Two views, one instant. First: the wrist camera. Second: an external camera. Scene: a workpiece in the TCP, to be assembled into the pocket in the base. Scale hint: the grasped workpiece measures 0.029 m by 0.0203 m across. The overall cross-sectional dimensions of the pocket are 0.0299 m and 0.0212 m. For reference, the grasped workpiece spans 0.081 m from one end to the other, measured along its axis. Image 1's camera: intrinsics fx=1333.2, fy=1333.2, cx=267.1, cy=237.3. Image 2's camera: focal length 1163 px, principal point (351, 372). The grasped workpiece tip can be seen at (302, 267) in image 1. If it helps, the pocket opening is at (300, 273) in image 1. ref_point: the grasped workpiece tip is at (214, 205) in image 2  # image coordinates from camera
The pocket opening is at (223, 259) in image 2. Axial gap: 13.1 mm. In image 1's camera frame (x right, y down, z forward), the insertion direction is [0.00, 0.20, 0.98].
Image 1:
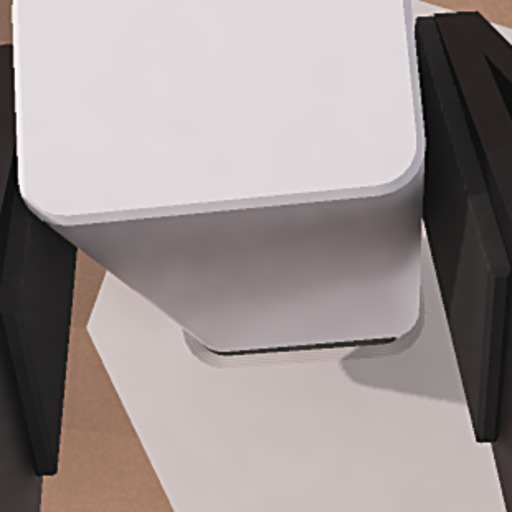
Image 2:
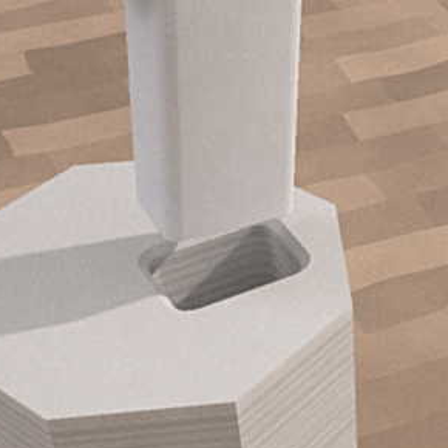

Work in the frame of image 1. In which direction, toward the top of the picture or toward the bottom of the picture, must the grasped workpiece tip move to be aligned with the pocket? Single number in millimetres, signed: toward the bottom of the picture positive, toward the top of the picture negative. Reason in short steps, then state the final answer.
Tip at (302, 267), pocket at (300, 273)
Gap along the axis ≈ 13.1 mm
Pushed straight in, it lands at (300, 284)
Its miss has a component of 11.3 px toward the bottom of the picture
Scale that way ≈ 7.02 px/mm
Offset = 11.3 / 7.02 = 1.6 mm
Final answer: -1.6
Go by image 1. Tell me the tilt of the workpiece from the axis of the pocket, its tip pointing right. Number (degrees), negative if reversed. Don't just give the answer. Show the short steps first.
Tip at (302, 267)
50 mm back along its center line: (260, 175)
If it were straight, that would be at (315, 171)
The difference has a component of 54.8 px left
At about 10.65 px/mm, that's 54.8 / 10.65 = 5.1 mm
Its top leans asin(5.1 / 50) = 6° that way, so its tip points right
Final answer: 6
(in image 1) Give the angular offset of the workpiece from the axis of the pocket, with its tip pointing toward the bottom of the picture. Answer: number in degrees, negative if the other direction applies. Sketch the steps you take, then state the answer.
Tip at (302, 267)
50 mm back along its center line: (260, 175)
If it were straight, that would be at (315, 171)
The difference has a component of 3.2 px toward the bottom of the picture
At about 10.33 px/mm, that's 3.2 / 10.33 = 0.3 mm
Its top leans asin(0.3 / 50) = 0° that way
Final answer: 0
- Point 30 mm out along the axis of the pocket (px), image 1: (305, 228)
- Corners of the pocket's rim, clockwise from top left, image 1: (189, 208), (399, 192), (413, 340), (198, 356)
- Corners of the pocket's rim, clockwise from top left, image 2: (141, 255), (264, 213), (307, 263), (179, 309)
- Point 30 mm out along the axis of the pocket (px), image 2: (209, 140)
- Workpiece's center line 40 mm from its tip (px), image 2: (213, 24)
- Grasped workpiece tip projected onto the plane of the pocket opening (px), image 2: (221, 255)
